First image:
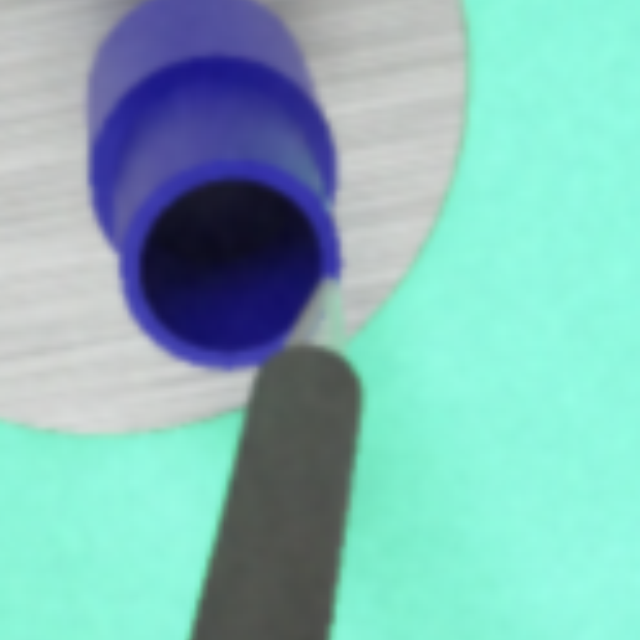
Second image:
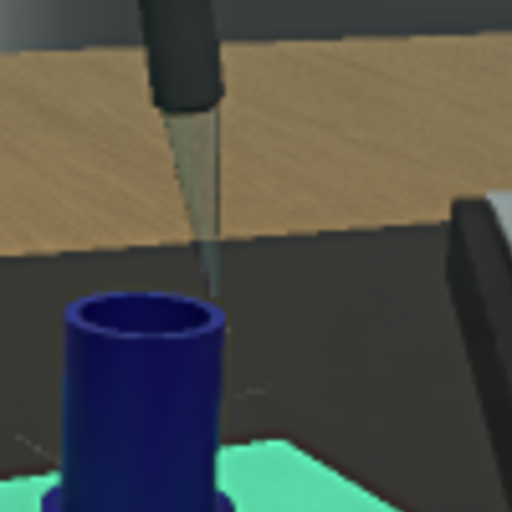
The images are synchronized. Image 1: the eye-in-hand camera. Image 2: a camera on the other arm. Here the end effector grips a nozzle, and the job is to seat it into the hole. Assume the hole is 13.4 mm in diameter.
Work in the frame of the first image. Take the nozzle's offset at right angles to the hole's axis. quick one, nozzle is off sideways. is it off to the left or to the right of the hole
to the right
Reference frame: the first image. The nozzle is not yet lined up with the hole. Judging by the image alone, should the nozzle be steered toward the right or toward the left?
Toward the left
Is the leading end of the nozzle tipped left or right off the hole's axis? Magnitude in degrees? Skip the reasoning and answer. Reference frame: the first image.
right, 10°
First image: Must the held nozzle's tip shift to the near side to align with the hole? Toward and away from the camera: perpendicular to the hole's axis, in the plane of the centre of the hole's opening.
yes
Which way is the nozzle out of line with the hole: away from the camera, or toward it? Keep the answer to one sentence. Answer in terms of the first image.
It is out of line away from the camera.
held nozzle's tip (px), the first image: (329, 284)
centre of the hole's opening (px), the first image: (230, 267)
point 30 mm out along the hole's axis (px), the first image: (263, 436)
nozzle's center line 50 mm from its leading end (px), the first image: (265, 613)
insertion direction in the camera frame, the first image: [0.00, -0.46, 0.89]
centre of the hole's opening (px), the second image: (144, 314)
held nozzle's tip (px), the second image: (214, 296)
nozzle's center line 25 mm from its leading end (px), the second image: (183, 57)
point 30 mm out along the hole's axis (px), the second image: (155, 19)
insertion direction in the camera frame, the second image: [-0.03, 0.98, 0.20]
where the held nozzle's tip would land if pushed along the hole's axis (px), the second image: (213, 312)
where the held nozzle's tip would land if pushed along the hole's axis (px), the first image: (326, 276)
